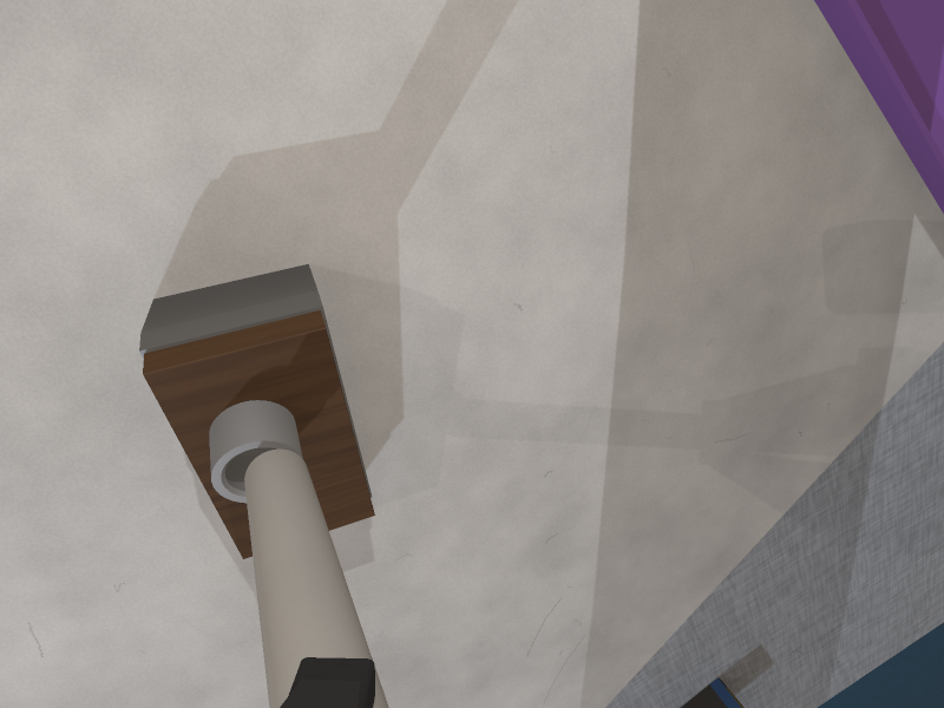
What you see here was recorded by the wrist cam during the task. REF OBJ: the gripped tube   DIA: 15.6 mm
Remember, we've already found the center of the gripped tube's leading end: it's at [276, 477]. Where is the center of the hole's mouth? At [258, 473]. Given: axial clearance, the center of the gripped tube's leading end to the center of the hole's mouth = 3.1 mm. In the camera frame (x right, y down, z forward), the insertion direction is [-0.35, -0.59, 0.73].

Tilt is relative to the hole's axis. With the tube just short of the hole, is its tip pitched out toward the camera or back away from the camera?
Back away from the camera
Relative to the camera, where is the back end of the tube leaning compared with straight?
Toward the camera
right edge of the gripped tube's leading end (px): [308, 471]
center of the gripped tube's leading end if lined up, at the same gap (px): [260, 481]
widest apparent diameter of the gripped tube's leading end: 65 px
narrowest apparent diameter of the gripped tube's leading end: 55 px
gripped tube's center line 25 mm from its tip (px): [287, 526]
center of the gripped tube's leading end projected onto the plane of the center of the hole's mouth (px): [275, 468]
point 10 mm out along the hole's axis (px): [262, 503]
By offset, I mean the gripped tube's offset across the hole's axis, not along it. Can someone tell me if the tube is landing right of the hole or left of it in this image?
It's landing right of it.
